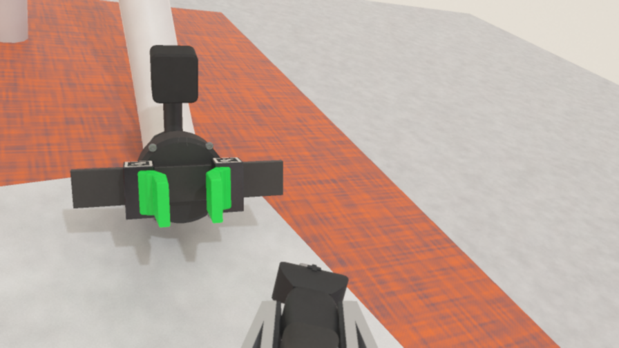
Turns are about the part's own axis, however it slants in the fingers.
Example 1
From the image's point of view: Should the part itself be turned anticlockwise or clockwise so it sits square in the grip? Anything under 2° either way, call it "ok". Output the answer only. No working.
Anticlockwise
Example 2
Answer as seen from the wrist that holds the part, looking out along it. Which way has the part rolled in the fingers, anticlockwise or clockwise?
Clockwise
